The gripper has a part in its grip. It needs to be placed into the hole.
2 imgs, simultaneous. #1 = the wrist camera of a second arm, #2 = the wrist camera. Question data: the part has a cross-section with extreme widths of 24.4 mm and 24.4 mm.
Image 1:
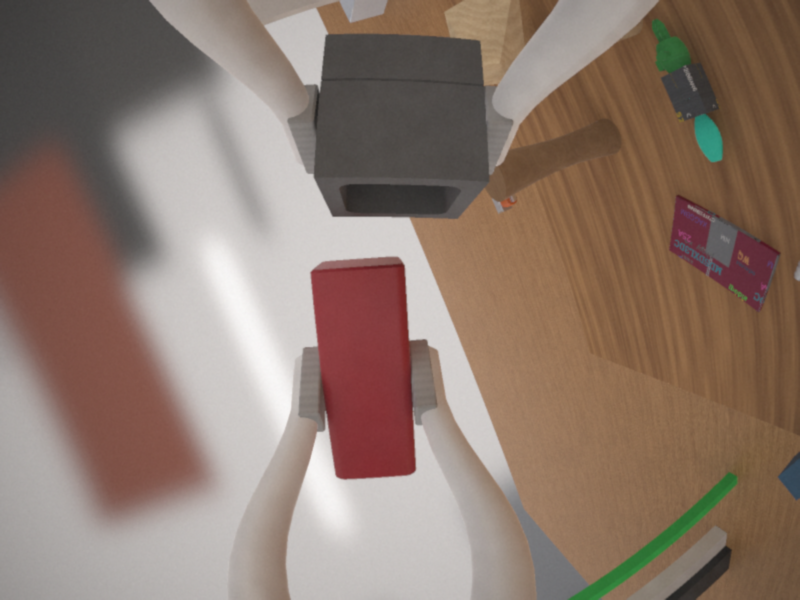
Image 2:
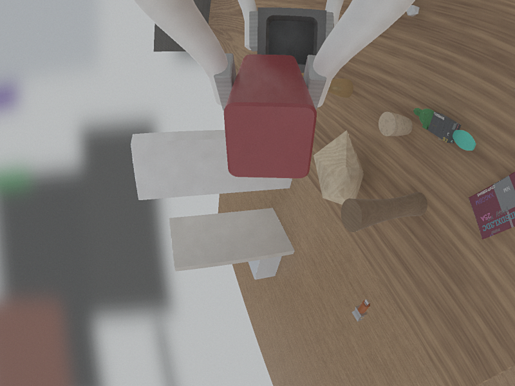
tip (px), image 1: (358,262)
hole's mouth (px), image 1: (398,200)
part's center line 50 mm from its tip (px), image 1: (372,425)
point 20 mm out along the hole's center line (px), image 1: (397,286)
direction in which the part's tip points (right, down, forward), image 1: [-0.06, -0.98, -0.19]
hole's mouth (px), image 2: (291,39)
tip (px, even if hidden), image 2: (269,78)
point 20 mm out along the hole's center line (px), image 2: (291,36)
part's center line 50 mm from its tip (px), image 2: (269,125)
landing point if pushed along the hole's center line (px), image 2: (270,77)
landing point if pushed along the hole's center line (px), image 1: (359,219)
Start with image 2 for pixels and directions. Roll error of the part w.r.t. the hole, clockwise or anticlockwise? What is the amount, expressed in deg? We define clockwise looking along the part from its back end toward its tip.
0°
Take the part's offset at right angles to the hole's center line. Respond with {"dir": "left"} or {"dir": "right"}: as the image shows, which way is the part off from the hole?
{"dir": "left"}
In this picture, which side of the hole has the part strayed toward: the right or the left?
It has strayed toward the left.
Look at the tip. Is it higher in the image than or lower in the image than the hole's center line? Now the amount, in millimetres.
lower, 20.1 mm
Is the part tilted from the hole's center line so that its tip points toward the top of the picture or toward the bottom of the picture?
up
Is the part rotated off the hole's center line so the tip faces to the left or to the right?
left
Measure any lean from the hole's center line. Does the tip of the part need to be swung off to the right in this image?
Yes.
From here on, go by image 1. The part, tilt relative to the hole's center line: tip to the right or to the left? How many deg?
left, 5°
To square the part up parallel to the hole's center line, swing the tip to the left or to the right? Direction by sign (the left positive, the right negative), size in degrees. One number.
-5
